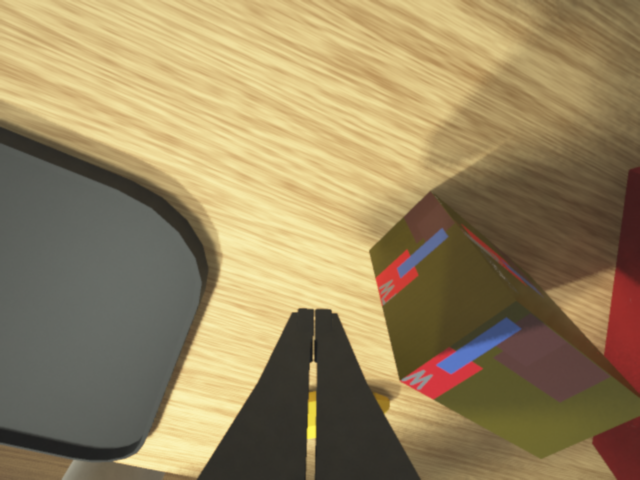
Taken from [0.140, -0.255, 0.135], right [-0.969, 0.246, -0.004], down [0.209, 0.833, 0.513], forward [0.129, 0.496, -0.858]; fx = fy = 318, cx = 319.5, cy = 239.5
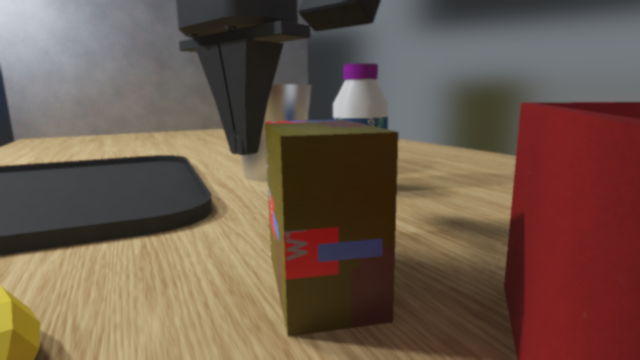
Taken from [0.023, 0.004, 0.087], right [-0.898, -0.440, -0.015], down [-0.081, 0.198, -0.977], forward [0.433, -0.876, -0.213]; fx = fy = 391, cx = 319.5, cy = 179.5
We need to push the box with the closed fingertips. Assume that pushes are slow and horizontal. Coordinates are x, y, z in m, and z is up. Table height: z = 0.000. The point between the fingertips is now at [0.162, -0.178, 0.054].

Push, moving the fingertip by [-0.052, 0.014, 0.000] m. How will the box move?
It slides, and turns clockwise by about 10° (seen from above).

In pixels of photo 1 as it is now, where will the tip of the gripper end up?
[469, 321]

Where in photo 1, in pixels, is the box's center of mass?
[481, 313]

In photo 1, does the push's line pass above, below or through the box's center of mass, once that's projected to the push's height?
Above it

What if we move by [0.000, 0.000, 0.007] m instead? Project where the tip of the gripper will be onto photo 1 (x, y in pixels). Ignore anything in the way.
[314, 334]

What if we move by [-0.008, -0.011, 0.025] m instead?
[330, 355]

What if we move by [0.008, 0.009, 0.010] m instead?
[298, 363]

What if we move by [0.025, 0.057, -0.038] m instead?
[298, 350]

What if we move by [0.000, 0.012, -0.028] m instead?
[322, 293]

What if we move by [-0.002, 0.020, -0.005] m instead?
[333, 345]

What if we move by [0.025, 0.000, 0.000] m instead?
[247, 331]
